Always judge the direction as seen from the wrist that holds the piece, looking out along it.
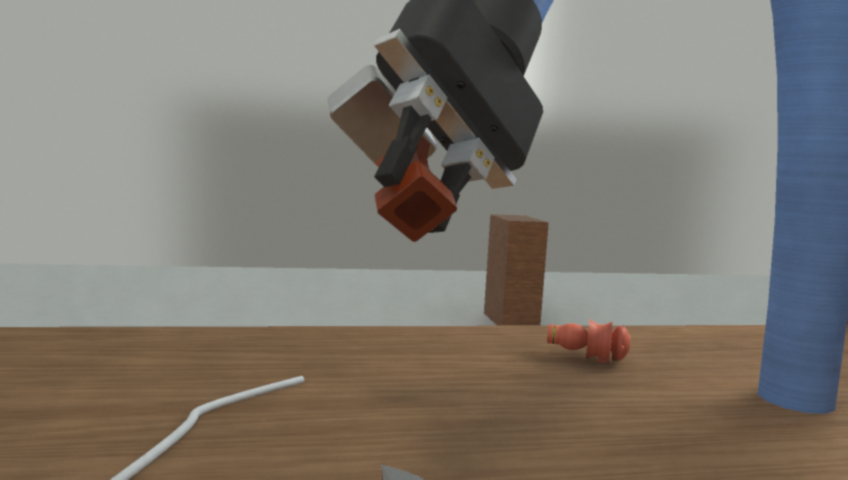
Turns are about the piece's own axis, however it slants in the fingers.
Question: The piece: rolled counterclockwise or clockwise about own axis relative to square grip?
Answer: clockwise

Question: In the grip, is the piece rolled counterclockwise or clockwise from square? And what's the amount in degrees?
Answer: clockwise, 4 degrees
